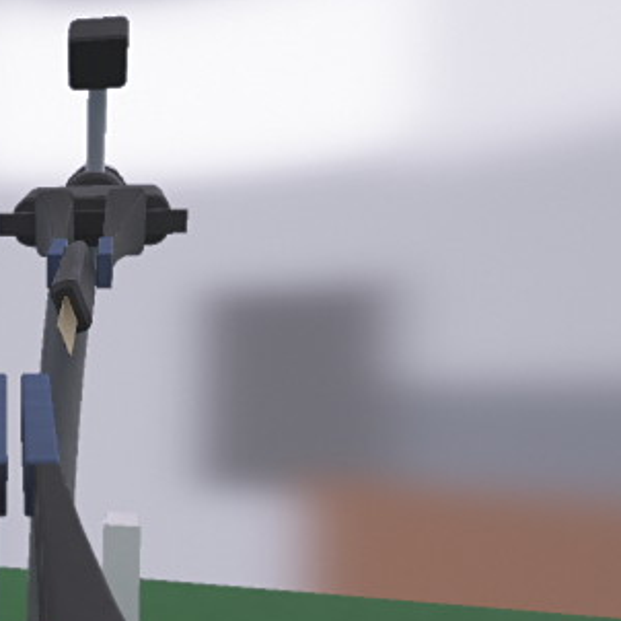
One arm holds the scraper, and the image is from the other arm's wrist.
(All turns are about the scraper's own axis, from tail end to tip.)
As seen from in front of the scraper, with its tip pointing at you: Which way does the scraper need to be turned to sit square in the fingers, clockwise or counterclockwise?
clockwise
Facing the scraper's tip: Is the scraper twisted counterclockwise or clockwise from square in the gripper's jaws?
counterclockwise
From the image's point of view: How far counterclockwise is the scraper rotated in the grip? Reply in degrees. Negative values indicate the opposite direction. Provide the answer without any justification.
21
